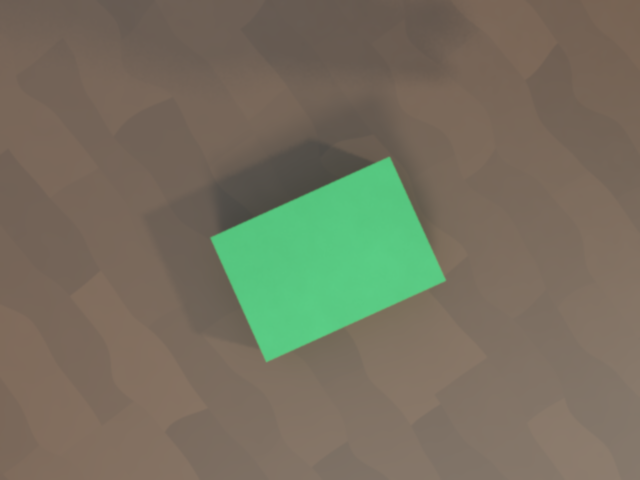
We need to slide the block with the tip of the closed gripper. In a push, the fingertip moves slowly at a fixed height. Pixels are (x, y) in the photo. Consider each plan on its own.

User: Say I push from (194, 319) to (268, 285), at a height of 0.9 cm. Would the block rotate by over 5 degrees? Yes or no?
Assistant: No

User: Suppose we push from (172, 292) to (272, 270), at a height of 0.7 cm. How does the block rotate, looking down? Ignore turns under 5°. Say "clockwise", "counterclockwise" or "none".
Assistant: none

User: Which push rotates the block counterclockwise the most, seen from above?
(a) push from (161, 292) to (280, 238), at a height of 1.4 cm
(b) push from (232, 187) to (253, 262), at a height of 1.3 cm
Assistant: (b)

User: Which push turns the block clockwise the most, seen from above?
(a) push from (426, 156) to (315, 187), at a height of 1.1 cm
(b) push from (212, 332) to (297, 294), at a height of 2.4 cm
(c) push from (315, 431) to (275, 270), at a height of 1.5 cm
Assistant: (c)

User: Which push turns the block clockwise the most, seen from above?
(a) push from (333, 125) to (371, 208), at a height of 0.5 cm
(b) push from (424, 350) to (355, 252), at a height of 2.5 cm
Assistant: (a)
